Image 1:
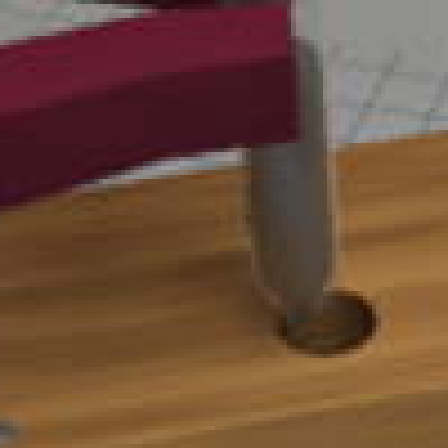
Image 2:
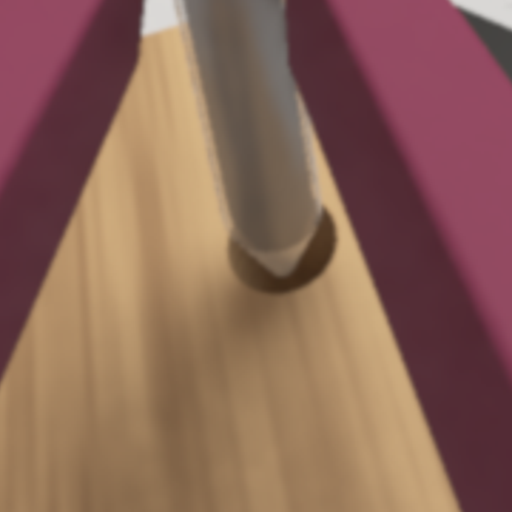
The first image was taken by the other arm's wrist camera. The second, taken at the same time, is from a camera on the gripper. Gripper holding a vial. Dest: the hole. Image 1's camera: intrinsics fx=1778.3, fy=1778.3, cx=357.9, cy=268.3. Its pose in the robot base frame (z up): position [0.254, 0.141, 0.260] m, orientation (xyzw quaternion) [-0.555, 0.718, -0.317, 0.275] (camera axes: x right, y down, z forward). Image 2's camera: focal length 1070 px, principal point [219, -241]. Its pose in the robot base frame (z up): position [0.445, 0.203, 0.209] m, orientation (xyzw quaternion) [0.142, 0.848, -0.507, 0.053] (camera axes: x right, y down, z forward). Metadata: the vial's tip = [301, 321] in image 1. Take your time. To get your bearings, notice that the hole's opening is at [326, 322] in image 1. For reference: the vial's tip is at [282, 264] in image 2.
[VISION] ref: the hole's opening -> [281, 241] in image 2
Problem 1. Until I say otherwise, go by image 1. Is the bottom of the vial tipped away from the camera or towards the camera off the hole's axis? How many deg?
Away, 5 degrees

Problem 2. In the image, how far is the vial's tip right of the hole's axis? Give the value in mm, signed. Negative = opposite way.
-3.7
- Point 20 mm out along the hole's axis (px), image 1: [318, 217]
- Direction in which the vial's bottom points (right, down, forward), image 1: [0.04, 0.70, 0.71]
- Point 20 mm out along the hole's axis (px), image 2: [249, 141]
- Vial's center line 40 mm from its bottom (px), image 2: [240, 42]
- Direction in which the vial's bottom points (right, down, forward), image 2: [0.15, 0.86, 0.49]
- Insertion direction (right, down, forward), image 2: [0.23, 0.85, 0.48]
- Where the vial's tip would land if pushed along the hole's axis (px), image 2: [282, 266]
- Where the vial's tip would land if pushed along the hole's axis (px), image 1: [301, 323]

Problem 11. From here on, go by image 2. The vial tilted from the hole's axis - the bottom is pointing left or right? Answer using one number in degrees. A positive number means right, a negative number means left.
-5
